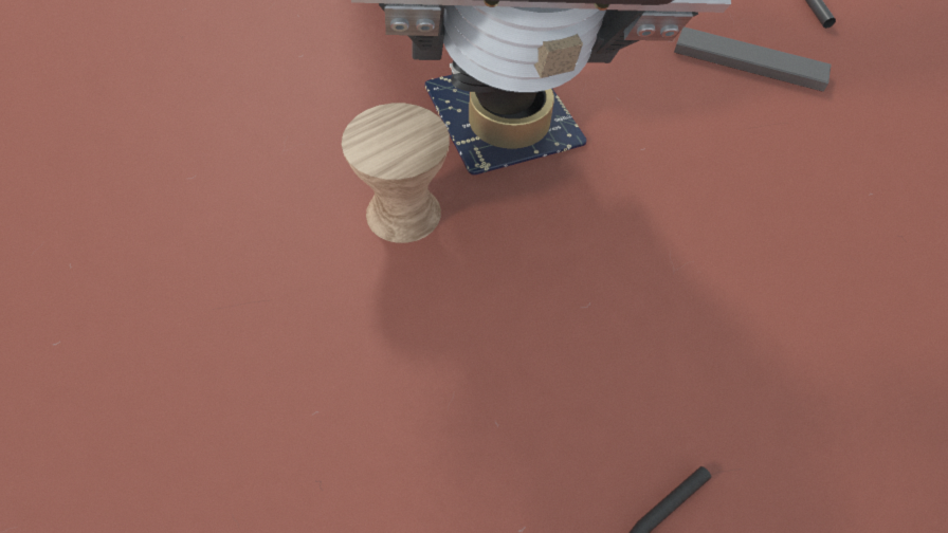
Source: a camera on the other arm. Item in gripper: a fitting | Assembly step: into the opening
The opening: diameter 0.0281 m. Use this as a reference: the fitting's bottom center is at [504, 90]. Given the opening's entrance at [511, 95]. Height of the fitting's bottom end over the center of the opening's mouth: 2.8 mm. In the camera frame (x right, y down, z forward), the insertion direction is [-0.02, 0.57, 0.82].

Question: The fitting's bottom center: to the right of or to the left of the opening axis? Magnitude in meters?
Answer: left, 0.003 m
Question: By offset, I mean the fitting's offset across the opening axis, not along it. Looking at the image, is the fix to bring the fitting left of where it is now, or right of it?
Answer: The fix is to bring it right.
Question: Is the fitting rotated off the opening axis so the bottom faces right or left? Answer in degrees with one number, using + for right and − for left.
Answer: -5
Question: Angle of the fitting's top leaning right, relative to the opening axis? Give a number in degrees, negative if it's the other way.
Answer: 5
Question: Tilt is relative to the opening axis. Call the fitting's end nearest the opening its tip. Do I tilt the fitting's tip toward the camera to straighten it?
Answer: Yes.
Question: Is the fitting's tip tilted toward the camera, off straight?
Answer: No.
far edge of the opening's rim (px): [513, 73]
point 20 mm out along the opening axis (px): [515, 55]
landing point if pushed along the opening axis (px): [504, 95]
